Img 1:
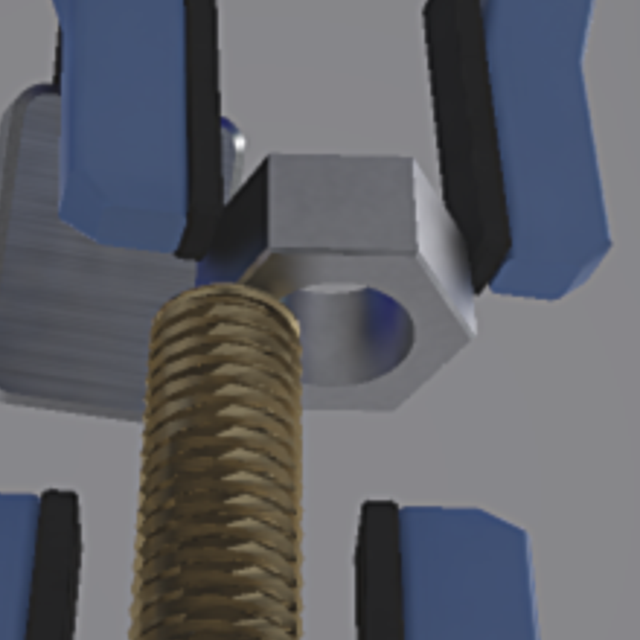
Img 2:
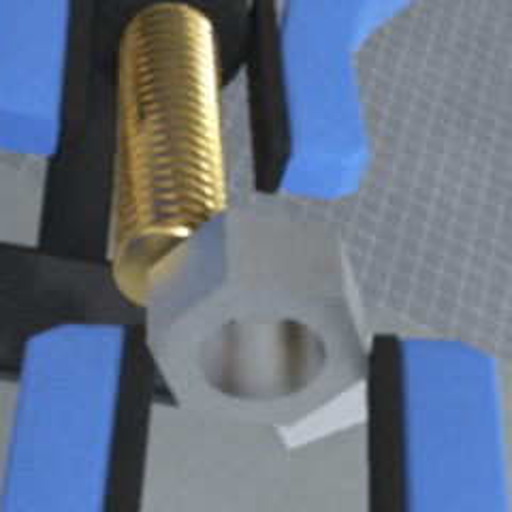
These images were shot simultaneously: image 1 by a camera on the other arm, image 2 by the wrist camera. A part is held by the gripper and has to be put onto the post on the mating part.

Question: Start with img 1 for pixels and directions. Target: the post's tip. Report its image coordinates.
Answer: x=225, y=332
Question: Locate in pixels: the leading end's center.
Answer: x=335, y=337
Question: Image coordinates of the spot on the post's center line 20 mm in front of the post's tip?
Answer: x=232, y=122
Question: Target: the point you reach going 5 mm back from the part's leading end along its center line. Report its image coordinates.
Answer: x=333, y=280
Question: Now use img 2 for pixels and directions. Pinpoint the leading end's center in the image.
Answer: x=257, y=283
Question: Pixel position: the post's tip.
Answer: x=170, y=273
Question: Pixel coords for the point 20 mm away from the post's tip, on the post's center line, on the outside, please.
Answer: x=172, y=463
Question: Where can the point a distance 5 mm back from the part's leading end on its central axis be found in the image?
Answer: x=259, y=326
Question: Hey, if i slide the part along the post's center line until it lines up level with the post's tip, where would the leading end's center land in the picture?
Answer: x=256, y=276
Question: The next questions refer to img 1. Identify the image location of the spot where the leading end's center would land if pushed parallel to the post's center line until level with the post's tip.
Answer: x=335, y=346
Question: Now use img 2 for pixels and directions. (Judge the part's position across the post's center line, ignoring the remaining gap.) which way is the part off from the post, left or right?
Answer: right
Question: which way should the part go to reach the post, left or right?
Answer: left
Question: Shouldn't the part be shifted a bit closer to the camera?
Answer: Yes
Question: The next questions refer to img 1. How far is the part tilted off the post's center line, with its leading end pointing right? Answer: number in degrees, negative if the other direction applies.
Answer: 0
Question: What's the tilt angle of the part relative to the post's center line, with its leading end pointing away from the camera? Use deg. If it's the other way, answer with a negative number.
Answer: 1
